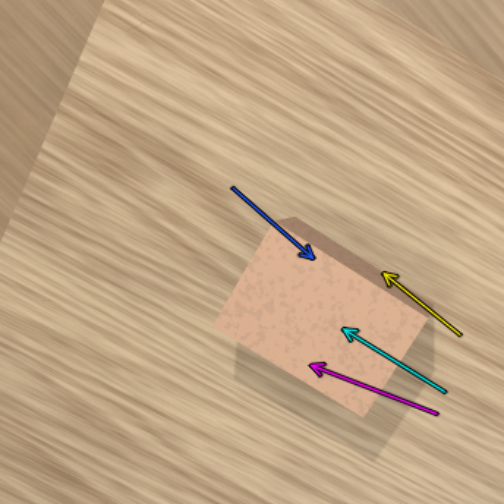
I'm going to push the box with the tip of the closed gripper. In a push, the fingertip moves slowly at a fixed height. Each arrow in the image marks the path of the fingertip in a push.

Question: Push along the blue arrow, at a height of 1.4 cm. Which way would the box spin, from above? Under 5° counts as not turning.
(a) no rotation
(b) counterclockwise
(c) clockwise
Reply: c
